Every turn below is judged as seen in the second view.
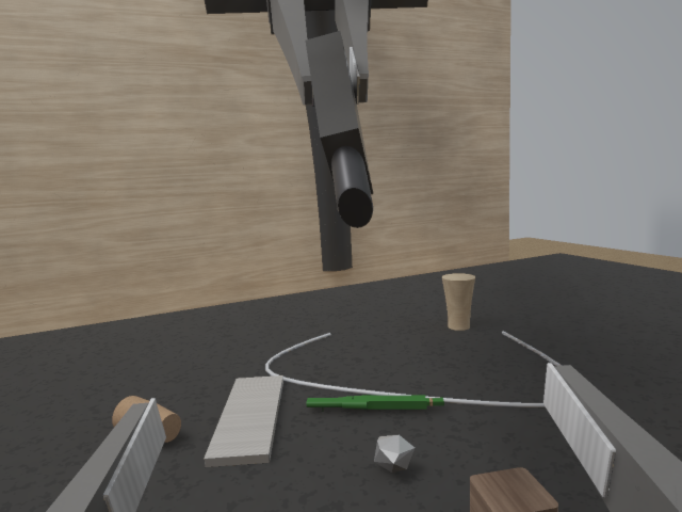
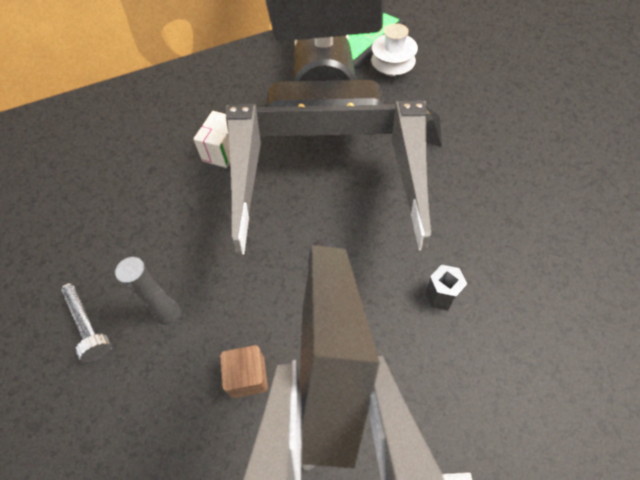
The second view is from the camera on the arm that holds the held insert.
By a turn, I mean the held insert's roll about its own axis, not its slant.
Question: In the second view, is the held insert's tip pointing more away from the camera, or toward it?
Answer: Away
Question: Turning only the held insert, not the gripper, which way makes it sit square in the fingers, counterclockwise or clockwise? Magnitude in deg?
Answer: 13° counterclockwise
